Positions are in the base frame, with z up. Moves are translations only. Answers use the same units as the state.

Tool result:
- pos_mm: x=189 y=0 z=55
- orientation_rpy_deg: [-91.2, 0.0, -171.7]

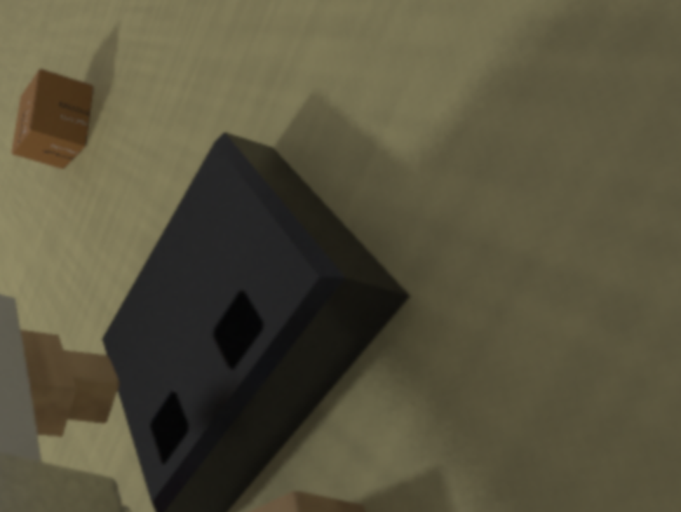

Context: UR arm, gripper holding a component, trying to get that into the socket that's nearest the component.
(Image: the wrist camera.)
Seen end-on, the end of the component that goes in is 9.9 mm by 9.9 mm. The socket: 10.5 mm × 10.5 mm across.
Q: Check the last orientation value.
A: [-91.2, 0.0, -171.7]
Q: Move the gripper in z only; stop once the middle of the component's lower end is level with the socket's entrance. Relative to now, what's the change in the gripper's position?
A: x=0 y=0 z=-12
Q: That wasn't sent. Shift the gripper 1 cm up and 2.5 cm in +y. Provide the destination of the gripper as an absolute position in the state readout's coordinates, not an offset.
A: x=189 y=25 z=65
